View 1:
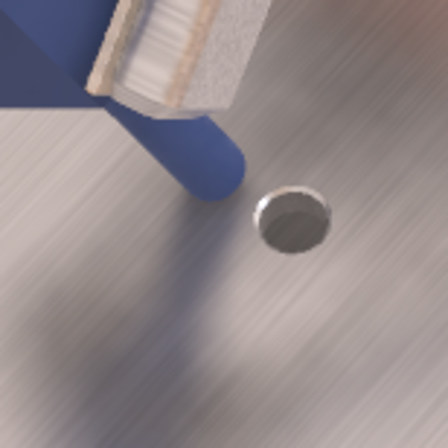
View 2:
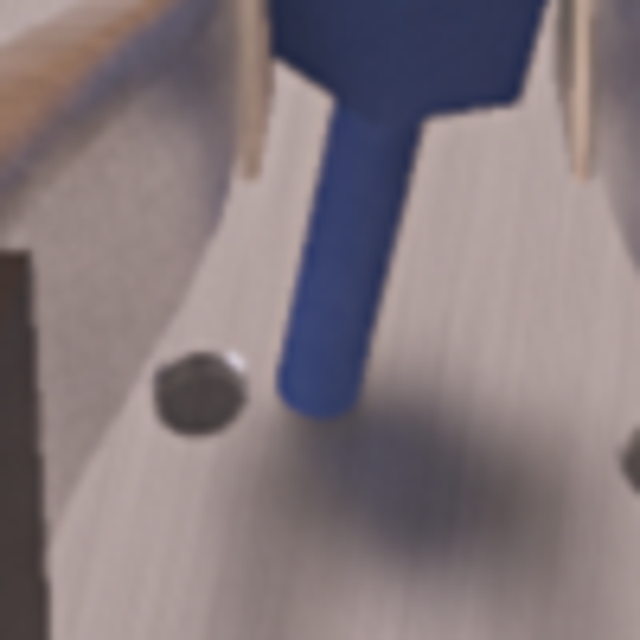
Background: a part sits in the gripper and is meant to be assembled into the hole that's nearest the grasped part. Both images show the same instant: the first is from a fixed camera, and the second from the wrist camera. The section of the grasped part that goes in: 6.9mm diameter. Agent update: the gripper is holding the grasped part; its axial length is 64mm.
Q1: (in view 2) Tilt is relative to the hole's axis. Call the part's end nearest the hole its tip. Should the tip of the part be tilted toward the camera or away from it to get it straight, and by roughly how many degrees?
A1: Away from the camera, 13°

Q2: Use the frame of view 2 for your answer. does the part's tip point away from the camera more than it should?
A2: no

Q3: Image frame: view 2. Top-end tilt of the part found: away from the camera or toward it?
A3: The top end is tilted 13° away from the camera.

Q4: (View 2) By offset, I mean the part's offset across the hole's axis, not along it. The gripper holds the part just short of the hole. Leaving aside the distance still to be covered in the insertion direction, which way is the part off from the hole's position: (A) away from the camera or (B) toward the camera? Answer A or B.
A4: B

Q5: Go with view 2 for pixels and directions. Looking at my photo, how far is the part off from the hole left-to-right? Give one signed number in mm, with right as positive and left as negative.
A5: +9 mm

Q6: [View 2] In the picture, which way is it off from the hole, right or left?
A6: right

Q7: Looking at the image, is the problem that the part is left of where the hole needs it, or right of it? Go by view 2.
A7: It's right of it.

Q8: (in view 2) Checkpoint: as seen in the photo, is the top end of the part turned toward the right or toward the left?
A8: right
